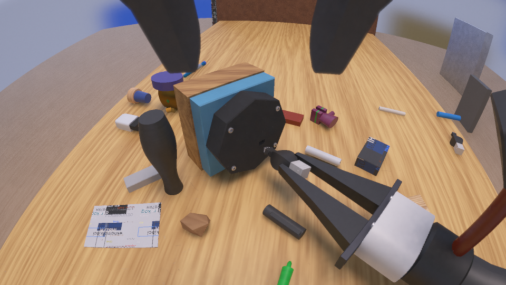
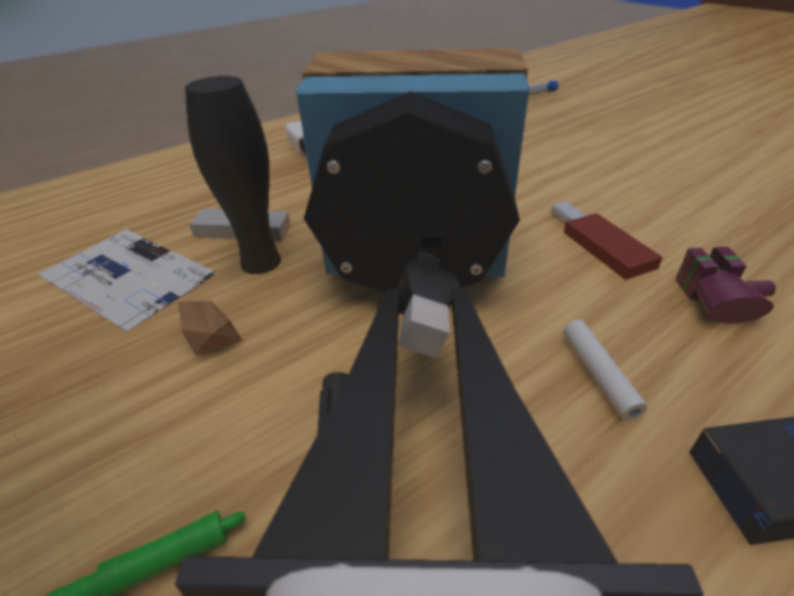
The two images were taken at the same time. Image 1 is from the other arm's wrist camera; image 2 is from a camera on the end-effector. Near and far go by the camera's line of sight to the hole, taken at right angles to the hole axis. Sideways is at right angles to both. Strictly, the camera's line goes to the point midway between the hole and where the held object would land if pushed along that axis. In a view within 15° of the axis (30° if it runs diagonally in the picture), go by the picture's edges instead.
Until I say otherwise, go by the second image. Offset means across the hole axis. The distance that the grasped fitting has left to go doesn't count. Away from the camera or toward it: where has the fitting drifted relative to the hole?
Away from it

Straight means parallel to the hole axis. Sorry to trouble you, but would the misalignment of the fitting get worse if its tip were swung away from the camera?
Yes

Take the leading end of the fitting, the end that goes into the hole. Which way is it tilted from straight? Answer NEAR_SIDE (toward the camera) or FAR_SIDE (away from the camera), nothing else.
FAR_SIDE

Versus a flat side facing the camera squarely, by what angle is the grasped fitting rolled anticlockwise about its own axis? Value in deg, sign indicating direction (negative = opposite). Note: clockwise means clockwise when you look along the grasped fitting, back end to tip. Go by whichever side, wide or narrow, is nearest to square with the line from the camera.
-19.6

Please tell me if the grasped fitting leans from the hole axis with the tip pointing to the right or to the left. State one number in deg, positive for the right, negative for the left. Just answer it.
-0.5

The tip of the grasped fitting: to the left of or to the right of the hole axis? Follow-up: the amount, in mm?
left, 1.9 mm

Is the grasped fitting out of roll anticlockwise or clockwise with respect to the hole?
clockwise

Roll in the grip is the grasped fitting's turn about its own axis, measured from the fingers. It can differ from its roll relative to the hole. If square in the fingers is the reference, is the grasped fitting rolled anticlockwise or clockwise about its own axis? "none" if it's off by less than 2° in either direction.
clockwise
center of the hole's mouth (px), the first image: (261, 142)
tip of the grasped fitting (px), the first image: (264, 148)
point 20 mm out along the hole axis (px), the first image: (274, 152)
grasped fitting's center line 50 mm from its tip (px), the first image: (300, 171)
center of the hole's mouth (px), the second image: (431, 242)
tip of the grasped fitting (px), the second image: (426, 256)
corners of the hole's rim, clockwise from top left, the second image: (421, 237), (441, 237), (441, 247), (422, 247)
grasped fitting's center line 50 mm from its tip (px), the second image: (424, 328)
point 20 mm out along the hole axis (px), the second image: (430, 269)
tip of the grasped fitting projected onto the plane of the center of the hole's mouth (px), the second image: (427, 246)
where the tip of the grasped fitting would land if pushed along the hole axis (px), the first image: (260, 144)
